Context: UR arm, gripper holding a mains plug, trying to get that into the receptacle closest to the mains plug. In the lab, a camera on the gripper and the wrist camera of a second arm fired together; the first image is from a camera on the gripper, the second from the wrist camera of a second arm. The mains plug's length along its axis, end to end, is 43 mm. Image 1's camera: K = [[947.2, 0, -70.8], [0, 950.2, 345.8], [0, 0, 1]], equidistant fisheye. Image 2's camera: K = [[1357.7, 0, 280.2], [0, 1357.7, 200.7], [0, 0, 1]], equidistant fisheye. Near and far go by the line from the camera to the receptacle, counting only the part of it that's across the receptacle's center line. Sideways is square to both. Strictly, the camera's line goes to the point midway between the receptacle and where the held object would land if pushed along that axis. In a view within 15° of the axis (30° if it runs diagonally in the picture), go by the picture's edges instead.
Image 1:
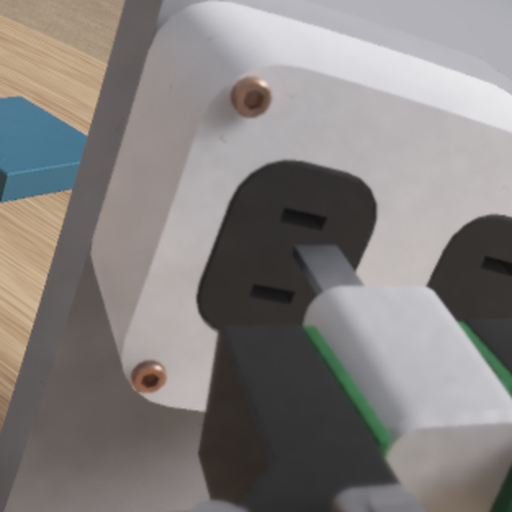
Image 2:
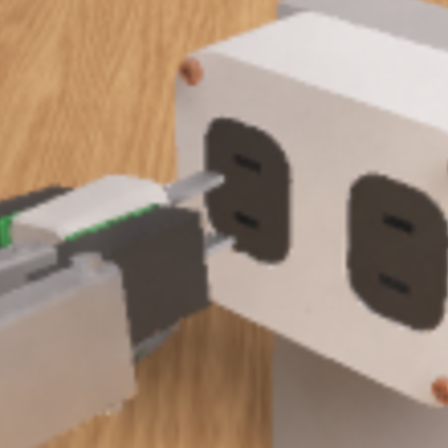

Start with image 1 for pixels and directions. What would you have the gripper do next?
Twist the mains plug 12 degrees clockwise, as seen from its rear end. Then slide it straight in.
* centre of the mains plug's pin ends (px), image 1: (304, 289)
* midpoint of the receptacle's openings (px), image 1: (287, 257)
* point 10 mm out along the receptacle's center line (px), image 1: (310, 295)
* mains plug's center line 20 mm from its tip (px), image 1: (357, 378)
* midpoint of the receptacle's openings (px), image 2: (246, 192)
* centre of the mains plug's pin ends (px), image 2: (218, 207)
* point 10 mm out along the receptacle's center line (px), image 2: (211, 209)
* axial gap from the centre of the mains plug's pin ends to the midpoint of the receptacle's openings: 8.0 mm
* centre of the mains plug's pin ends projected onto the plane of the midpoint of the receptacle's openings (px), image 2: (246, 193)
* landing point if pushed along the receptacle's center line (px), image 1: (286, 259)
